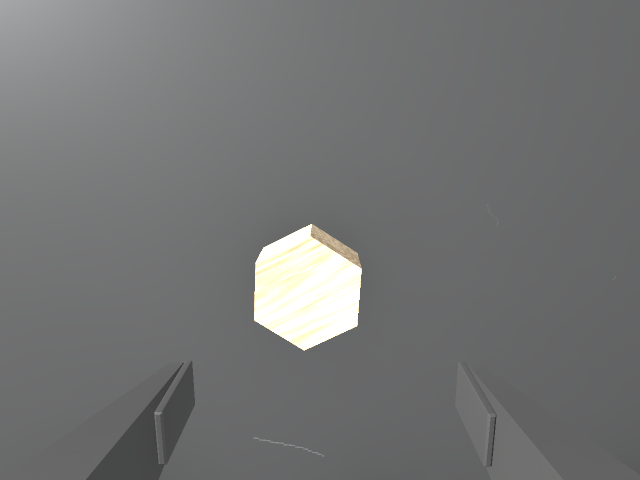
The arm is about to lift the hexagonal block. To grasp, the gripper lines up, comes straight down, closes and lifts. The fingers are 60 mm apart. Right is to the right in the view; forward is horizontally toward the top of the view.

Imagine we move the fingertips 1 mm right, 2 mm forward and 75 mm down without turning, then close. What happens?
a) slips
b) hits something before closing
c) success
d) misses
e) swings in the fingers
c

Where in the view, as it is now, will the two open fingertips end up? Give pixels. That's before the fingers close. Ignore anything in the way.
[249, 274] and [407, 274]
